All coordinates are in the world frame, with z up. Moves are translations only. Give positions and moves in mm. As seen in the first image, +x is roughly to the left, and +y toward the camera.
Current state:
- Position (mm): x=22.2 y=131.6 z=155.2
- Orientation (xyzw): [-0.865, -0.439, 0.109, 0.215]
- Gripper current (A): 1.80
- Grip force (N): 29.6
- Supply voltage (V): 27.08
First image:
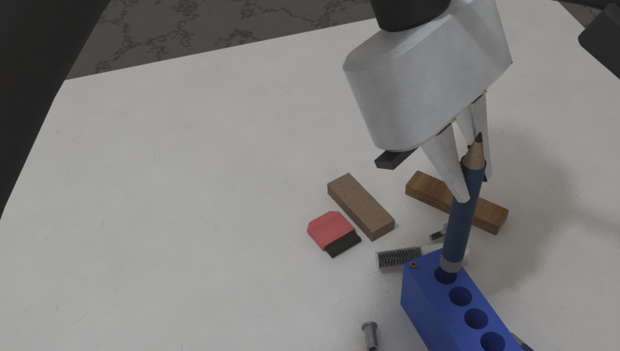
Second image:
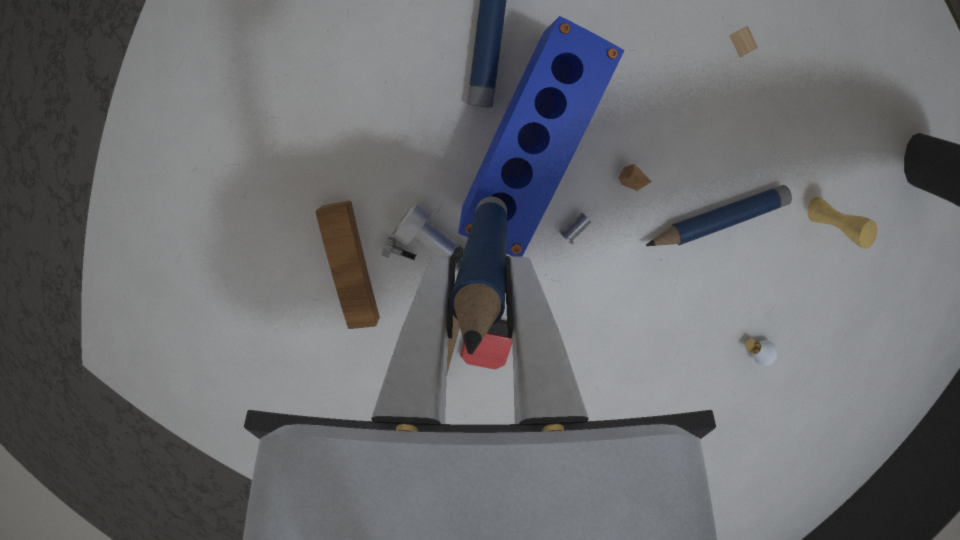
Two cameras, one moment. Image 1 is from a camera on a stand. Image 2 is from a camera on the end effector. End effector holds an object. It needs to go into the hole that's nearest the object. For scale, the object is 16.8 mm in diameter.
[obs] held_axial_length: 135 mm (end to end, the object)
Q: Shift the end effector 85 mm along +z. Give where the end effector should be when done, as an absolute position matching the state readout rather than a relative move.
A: x=22.2 y=131.6 z=240.2
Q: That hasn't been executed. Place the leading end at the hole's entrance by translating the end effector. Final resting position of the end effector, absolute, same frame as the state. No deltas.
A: x=25.2 y=135.9 z=147.8
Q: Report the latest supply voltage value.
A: 27.08 V
